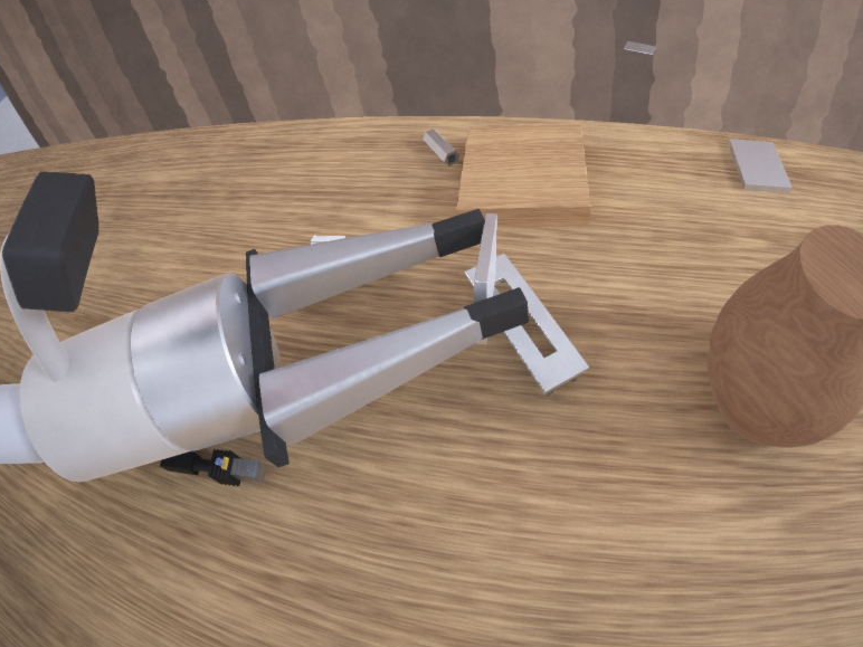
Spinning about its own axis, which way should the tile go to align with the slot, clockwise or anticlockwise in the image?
It should go anticlockwise.
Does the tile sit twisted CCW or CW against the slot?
It sits twisted 32° CW.
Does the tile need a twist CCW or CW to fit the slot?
It needs a 32° twist CCW.
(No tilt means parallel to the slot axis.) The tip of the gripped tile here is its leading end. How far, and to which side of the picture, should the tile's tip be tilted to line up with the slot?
7° to the right
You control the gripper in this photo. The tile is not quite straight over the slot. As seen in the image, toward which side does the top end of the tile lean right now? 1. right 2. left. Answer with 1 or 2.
1
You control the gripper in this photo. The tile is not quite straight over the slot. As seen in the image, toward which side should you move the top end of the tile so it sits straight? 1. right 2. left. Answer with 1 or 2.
2
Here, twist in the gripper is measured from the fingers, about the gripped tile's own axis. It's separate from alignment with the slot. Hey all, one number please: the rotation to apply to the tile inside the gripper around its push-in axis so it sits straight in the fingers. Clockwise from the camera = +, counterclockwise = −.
-25°
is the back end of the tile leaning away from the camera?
yes
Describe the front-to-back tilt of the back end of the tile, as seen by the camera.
Leaning away from the camera
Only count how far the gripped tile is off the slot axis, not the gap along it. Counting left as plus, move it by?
-17.7 mm
